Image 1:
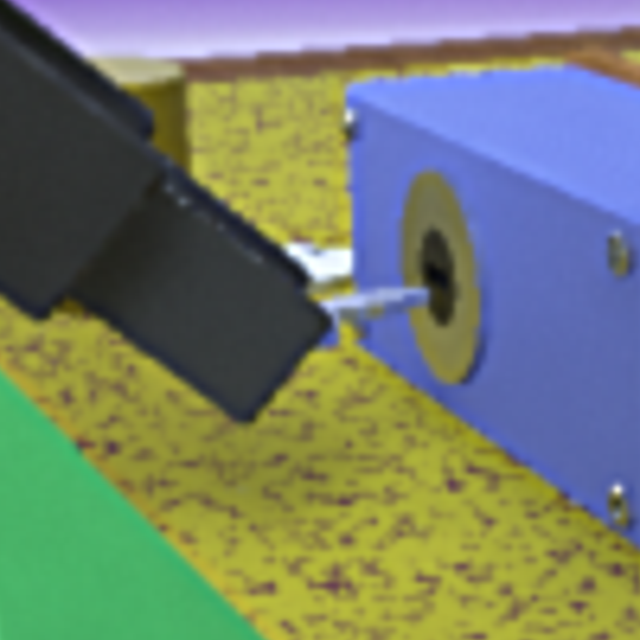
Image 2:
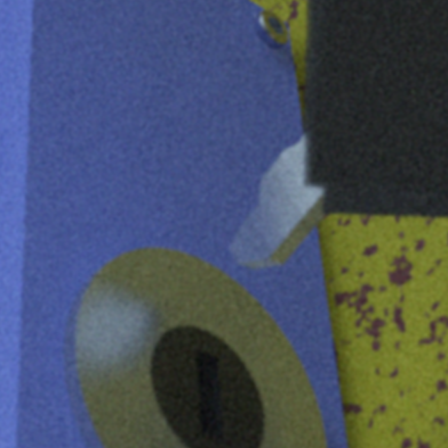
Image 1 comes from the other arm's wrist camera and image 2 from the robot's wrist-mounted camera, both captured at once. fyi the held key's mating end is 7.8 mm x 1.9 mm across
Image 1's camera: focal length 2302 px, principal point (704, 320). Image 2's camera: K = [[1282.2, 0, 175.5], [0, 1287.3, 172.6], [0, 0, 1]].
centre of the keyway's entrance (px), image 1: (438, 277)
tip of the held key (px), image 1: (422, 294)
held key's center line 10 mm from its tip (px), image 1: (364, 307)
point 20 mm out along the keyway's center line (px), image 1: (299, 293)
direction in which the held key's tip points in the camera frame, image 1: [0.68, -0.17, 0.71]
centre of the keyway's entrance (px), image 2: (209, 394)
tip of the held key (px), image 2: (241, 258)
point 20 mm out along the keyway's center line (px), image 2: (370, 294)
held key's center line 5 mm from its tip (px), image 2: (273, 218)
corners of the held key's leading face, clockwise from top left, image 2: (229, 247), (244, 253), (252, 269), (237, 263)
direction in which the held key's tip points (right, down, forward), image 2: [-0.58, 0.74, 0.34]
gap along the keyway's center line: 6.4 mm
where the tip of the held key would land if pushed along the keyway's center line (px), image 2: (196, 289)
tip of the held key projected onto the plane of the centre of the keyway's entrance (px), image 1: (467, 289)

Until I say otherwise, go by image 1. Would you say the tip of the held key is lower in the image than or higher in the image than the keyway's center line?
lower

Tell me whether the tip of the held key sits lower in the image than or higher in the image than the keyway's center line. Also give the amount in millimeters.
2.1 mm lower

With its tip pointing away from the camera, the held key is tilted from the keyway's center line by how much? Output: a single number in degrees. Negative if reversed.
19.1

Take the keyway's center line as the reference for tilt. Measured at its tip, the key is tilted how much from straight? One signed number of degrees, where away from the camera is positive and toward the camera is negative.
+19.1°

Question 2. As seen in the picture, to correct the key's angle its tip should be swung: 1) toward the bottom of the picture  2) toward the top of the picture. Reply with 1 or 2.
1

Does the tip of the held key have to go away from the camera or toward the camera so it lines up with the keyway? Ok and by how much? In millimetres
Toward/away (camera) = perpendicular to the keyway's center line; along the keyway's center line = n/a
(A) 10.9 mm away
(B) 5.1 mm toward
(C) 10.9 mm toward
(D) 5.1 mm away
A

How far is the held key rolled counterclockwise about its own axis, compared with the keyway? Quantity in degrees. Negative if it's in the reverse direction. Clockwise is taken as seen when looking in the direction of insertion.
3.5

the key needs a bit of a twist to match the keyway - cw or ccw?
cw

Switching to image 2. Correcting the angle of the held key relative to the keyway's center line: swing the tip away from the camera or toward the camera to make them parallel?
away

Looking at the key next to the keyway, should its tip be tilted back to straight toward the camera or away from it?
Its tip should be tilted back away from the camera.
